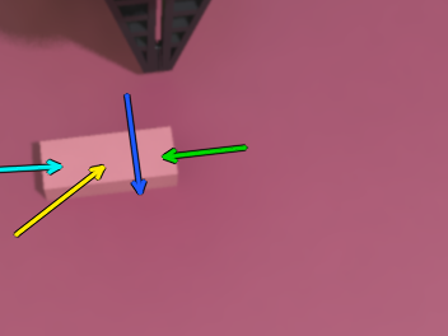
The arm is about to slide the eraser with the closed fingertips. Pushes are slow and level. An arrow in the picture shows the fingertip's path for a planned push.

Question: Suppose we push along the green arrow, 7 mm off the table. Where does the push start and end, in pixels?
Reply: From (244, 147) to (164, 156)

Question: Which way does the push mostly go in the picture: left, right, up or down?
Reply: left

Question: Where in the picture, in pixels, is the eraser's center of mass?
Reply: (108, 163)

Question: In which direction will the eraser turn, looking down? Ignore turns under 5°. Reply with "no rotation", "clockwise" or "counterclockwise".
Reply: no rotation
